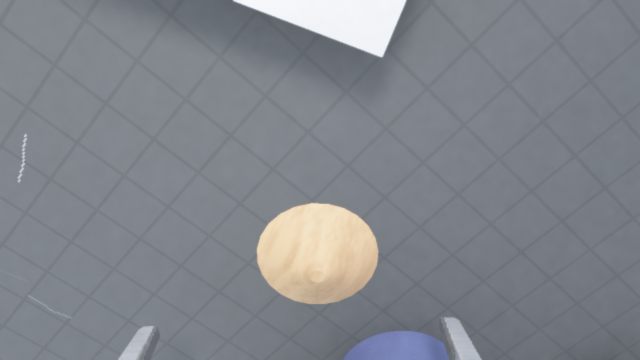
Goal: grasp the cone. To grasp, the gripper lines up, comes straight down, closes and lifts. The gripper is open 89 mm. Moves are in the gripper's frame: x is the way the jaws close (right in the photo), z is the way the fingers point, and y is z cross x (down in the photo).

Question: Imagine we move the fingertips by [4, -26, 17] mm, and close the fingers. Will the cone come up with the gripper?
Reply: No.

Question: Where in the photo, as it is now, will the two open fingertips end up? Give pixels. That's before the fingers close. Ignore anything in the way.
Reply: [173, 231] and [446, 223]
